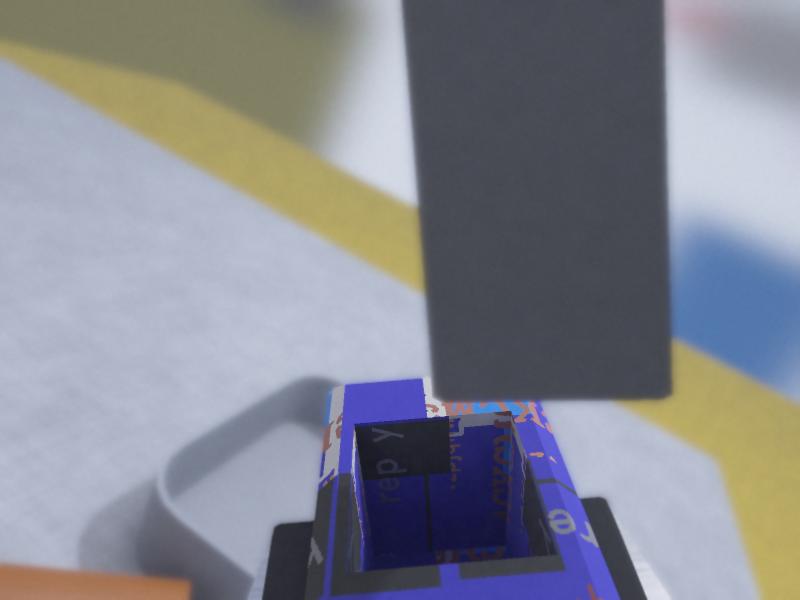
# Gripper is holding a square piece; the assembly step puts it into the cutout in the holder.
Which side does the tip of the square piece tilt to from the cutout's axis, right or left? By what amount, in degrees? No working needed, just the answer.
4° right
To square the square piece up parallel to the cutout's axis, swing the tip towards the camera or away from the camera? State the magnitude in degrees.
22° away
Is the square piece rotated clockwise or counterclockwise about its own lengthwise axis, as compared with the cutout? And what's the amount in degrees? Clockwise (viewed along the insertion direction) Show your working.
Across its tip, its midline runs from [456, 373] to [639, 370]
Matched to the cutout, that would run from [455, 379] to [632, 364]
So it's rolled about 14° clockwise
So: 14° clockwise
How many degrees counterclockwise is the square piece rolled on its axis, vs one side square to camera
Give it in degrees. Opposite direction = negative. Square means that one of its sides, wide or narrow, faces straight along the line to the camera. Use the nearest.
1
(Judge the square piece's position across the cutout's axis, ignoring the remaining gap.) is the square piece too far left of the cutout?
no
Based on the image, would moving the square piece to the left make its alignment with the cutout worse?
No
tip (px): [544, 371]
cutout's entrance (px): [441, 479]
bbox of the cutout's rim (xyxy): [346, 410, 557, 572]
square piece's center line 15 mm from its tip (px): [534, 188]
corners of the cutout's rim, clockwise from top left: [354, 423], [511, 410], [557, 554], [346, 572]
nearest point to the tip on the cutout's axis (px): [435, 366]
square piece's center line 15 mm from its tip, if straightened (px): [557, 199]
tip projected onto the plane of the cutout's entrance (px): [535, 487]
